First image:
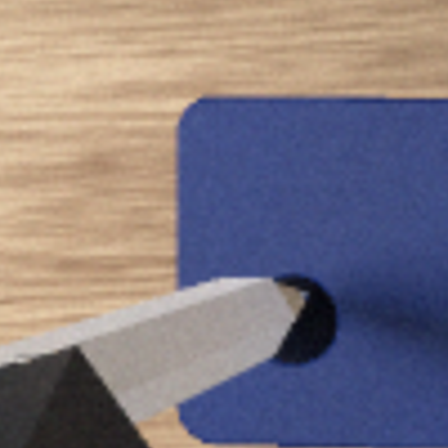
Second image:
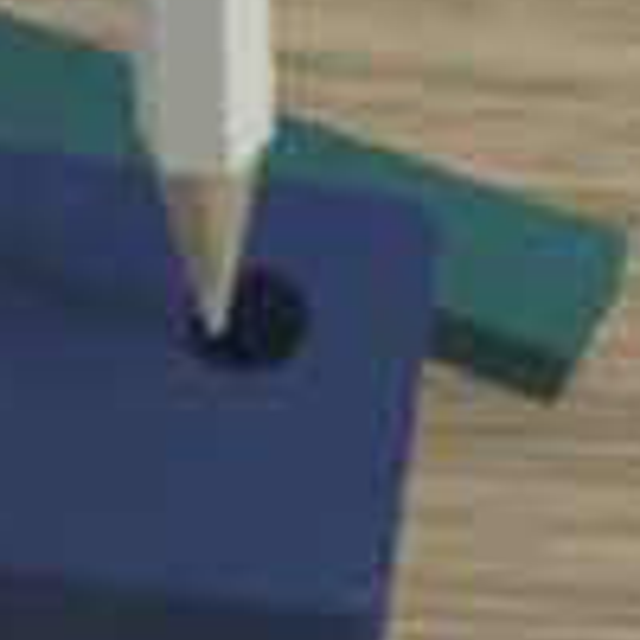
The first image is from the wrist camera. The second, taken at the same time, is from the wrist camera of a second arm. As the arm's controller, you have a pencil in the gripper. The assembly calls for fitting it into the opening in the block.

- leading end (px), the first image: (303, 295)
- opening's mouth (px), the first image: (293, 320)
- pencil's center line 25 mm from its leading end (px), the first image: (228, 324)
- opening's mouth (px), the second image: (243, 315)
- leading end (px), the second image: (214, 327)
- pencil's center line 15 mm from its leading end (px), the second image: (206, 174)
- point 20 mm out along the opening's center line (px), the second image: (255, 122)
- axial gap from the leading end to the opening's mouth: 2 mm
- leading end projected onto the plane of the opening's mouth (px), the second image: (213, 343)
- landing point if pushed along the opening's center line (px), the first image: (309, 294)

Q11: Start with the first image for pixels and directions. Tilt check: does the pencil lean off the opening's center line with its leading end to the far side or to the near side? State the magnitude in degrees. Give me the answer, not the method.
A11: 4° to the far side

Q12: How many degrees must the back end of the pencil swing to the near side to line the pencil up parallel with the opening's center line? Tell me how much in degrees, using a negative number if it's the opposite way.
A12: -4

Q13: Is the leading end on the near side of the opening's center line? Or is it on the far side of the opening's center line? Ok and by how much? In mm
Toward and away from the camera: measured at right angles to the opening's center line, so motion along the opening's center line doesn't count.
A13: 2 mm to the near side

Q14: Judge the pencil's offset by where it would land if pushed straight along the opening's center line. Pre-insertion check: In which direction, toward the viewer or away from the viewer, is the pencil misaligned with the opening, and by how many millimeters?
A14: Toward the viewer, 2 mm

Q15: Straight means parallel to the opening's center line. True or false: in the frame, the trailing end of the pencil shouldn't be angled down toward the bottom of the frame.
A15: True

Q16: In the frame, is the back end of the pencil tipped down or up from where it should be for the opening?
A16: down

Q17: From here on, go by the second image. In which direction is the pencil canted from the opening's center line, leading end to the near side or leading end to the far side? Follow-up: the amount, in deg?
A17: 4° to the near side
